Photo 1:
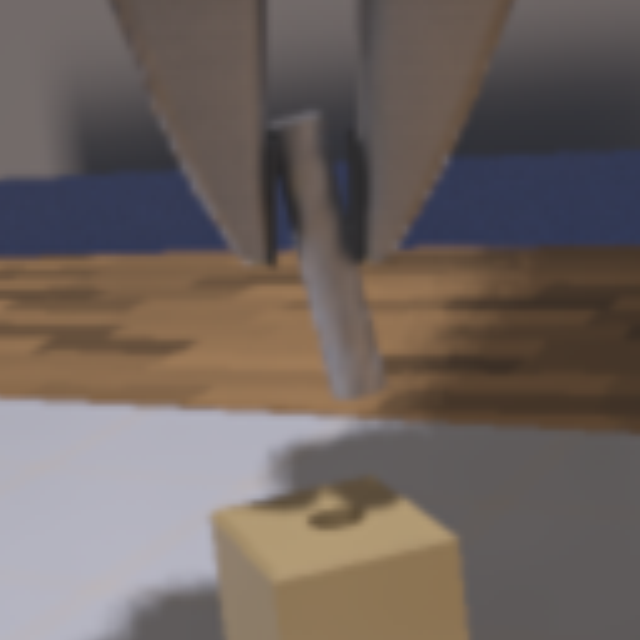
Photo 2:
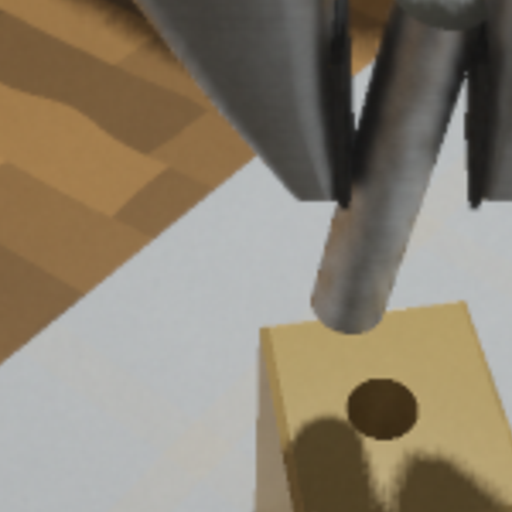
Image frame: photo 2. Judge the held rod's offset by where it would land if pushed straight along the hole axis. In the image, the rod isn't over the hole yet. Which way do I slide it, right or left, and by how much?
Right, 4.8 mm
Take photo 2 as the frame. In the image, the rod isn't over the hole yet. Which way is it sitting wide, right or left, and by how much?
Left, 4.8 mm
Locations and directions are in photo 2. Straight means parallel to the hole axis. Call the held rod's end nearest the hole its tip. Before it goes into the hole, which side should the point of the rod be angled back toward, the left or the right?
It should be angled back toward the right.
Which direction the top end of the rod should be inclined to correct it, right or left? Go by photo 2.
It should be inclined to the left.
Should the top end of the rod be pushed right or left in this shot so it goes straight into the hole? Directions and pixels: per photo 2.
Left.
